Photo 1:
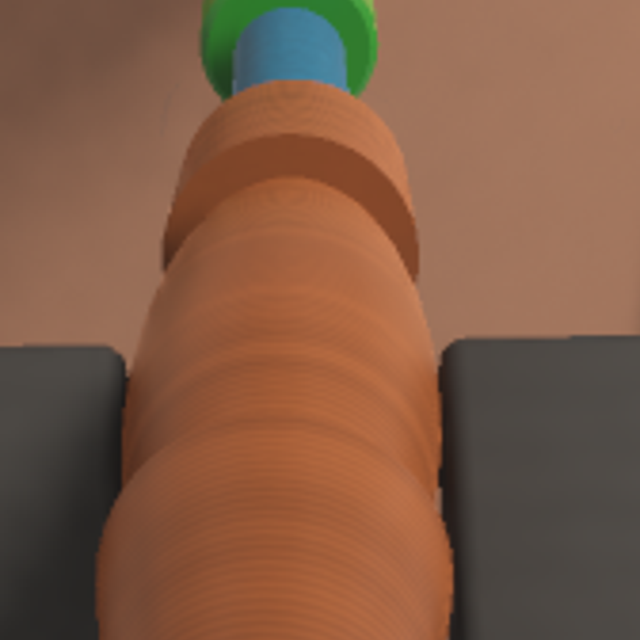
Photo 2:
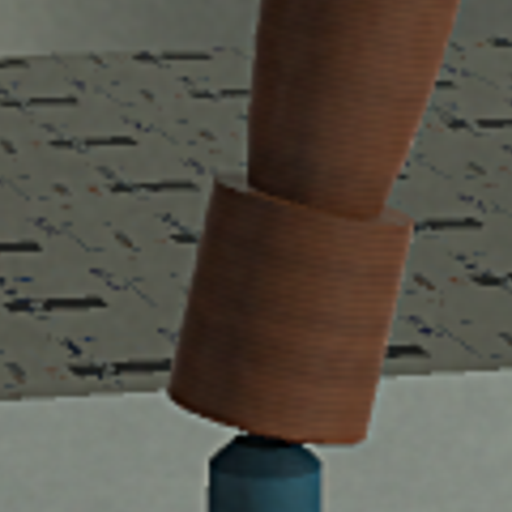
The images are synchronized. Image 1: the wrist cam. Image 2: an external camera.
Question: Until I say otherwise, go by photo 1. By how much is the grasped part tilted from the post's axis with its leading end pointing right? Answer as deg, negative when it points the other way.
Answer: 1
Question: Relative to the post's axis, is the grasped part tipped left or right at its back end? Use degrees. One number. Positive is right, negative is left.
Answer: -1
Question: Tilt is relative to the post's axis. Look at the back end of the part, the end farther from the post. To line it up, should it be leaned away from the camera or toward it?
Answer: Away
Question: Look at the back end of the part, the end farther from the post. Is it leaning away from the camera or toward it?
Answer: Toward it
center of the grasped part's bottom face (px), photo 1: [293, 190]
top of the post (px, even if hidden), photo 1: [292, 177]
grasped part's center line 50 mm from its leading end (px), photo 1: [279, 487]
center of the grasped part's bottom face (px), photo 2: [265, 417]
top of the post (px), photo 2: [265, 440]
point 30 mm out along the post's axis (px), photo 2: [272, 25]
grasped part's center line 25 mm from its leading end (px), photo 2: [341, 76]
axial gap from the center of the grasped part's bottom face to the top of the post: 2 mm
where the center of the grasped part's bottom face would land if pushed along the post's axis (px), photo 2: [264, 440]
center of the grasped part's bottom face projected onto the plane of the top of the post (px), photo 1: [293, 178]
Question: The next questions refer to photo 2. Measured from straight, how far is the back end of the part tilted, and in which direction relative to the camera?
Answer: 5°, away from the camera
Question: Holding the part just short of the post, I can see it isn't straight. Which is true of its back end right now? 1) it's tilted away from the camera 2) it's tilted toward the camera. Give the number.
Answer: 1
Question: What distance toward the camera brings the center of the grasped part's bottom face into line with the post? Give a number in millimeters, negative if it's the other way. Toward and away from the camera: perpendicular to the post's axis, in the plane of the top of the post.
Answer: 0
